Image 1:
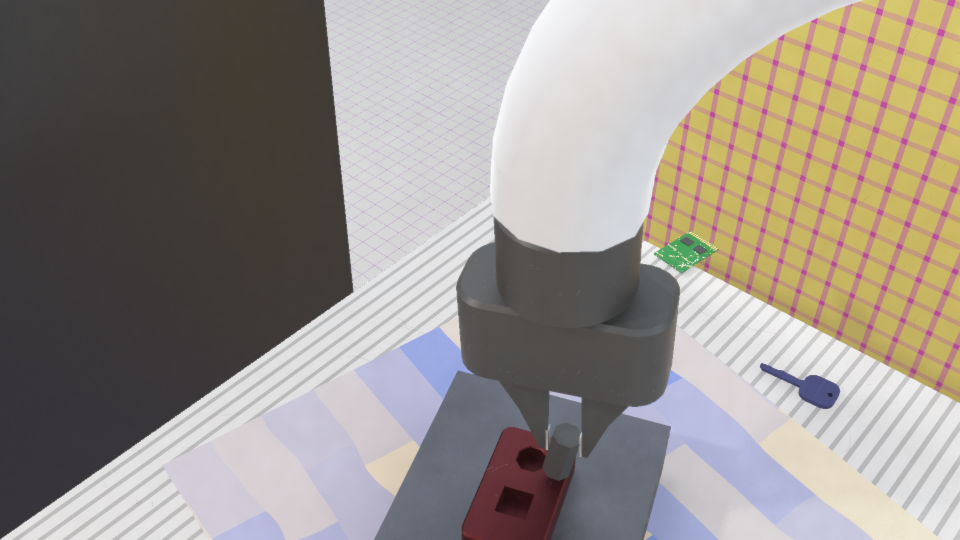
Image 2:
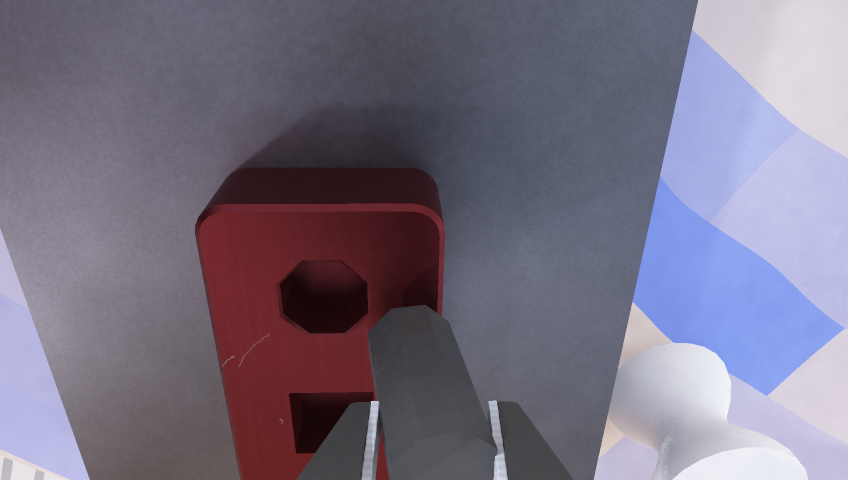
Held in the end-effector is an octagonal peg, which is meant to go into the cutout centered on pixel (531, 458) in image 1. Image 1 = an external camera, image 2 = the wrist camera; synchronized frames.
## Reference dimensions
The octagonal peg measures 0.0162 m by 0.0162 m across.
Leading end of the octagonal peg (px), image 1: (556,468)
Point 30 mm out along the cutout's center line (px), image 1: (533,426)
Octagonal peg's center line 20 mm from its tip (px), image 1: (563,448)
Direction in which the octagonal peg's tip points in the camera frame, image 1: [-0.14, 0.71, 0.69]
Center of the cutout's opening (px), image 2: (324,300)
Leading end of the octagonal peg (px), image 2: (409,340)
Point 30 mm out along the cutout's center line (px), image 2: (303,407)
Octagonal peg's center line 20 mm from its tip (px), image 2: (428,412)
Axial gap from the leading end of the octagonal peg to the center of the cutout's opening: 5.7 mm
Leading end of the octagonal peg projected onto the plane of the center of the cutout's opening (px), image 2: (408,323)
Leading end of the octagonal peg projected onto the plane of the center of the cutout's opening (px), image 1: (556,474)
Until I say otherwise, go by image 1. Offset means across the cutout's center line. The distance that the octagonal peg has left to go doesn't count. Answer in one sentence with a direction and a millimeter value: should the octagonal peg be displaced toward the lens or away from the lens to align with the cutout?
It should be displaced 9.6 mm away from the lens.
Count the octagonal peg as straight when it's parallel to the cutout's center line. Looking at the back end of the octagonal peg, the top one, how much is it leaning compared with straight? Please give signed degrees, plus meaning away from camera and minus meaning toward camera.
-2°
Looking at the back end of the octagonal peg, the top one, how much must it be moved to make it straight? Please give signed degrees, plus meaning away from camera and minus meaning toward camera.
+2°
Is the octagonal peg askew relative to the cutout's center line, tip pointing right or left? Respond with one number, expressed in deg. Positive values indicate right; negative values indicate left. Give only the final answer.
-8
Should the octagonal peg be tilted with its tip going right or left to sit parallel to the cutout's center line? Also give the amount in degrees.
8° right
